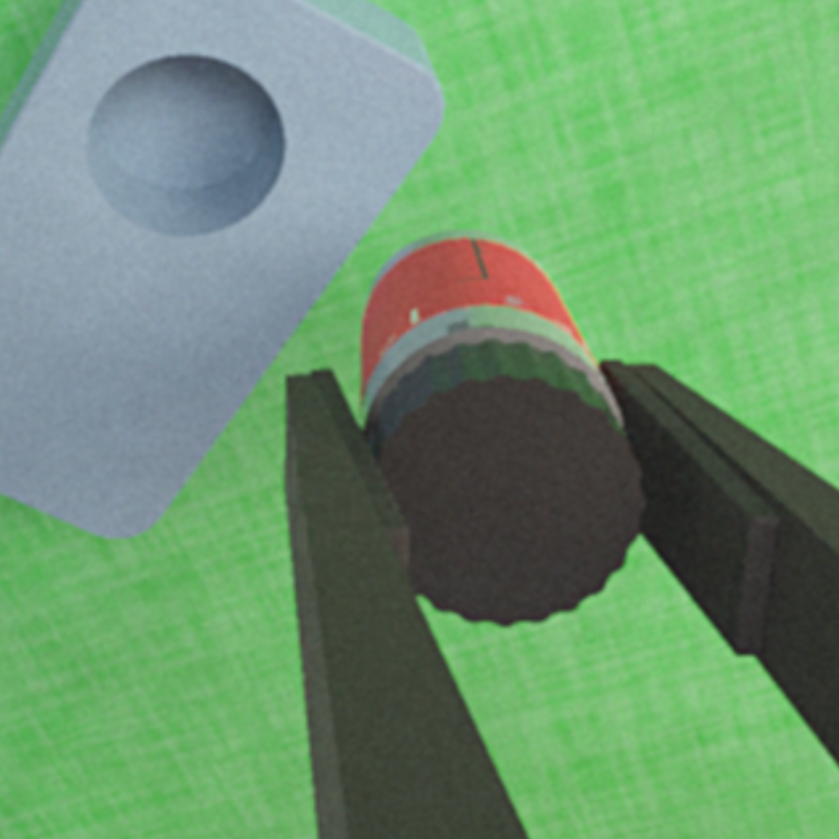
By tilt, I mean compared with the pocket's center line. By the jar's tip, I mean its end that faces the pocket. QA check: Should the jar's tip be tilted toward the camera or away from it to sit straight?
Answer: The tip should be tilted 18° toward the camera.
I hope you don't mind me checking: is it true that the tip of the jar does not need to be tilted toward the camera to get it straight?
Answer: No
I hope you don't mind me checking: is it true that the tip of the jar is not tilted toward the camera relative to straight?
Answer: Yes
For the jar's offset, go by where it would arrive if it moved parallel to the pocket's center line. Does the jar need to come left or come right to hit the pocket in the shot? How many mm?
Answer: Left, 29.9 mm
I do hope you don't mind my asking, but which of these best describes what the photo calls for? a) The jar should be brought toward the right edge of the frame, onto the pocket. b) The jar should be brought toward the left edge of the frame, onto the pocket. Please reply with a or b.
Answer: b
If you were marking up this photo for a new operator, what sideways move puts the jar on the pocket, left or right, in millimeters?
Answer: Left, 29.9 mm
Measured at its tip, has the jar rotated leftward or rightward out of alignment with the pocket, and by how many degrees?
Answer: Rightward, 4°
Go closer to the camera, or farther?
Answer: Closer.
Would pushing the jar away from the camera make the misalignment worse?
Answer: Yes
